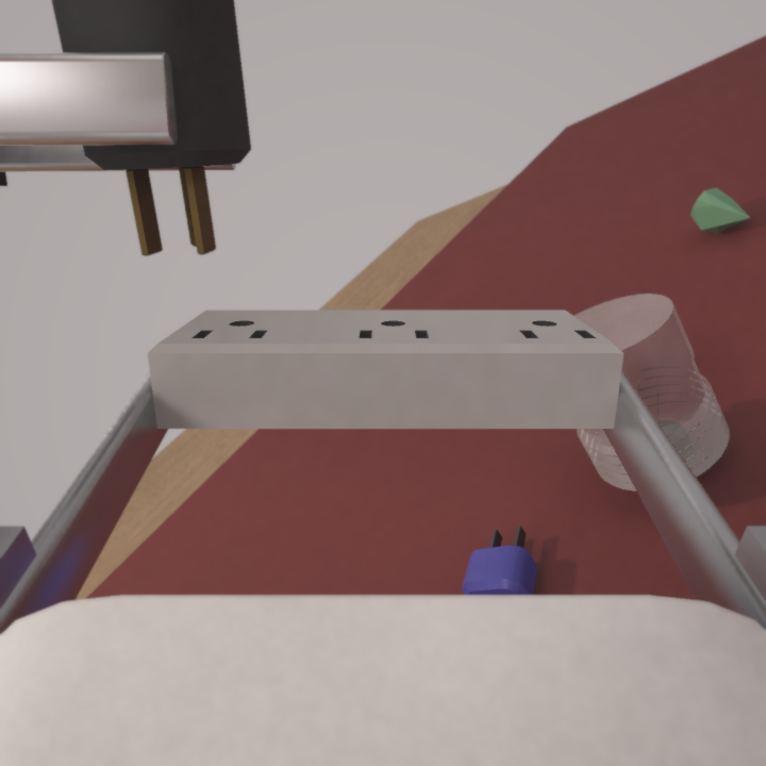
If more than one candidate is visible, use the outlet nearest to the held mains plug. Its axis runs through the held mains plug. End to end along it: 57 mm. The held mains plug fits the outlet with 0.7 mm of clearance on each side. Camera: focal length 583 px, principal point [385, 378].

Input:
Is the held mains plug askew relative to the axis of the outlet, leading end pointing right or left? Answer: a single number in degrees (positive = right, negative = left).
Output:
3

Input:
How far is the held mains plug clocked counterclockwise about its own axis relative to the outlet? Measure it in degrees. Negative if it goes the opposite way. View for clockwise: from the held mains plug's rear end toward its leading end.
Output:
-8

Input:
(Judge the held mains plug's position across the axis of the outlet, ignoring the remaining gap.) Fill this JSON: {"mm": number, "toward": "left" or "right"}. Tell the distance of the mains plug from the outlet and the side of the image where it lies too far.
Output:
{"mm": 8, "toward": "left"}
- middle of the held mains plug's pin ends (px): [190, 249]
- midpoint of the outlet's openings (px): [235, 329]
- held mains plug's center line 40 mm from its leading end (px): [157, 48]
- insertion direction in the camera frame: [0.00, 0.95, 0.31]
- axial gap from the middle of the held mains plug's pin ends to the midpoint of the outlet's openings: 18 mm
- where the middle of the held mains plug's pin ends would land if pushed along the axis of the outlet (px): [198, 328]
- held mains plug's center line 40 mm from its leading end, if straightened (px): [169, 50]
